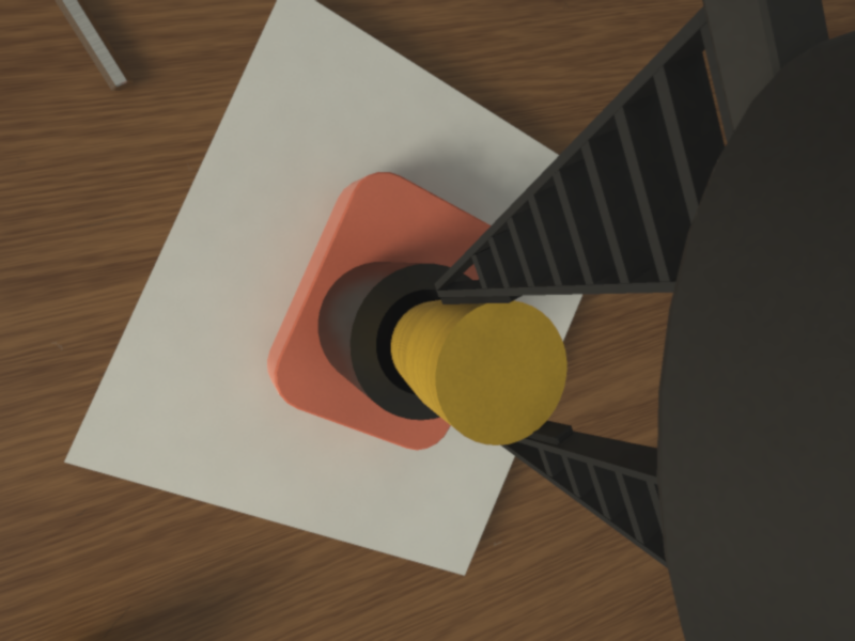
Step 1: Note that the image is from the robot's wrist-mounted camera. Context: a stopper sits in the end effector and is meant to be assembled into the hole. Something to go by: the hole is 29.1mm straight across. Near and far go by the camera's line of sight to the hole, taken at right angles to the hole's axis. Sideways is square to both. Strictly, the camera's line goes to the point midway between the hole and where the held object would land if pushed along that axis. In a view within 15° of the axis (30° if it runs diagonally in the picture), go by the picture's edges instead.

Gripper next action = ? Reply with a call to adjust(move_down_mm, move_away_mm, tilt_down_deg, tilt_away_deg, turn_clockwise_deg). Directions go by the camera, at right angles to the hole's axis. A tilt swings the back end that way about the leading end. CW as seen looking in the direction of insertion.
adjust(-0.1, 0.1, 0, 0, 0)
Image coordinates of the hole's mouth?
(427,342)
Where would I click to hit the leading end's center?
(433,345)
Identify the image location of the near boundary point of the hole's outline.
(379,324)
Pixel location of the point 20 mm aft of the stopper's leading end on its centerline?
(464,357)
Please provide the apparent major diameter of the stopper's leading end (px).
87
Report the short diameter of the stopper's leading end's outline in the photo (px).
80
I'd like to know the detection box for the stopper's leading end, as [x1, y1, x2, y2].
[391, 301, 472, 388]
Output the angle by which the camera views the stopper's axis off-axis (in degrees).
23
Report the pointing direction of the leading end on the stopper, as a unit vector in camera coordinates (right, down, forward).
[-0.35, -0.11, 0.93]
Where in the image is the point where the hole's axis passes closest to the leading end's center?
(433,344)
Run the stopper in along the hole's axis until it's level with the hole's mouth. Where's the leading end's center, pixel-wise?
(427,342)
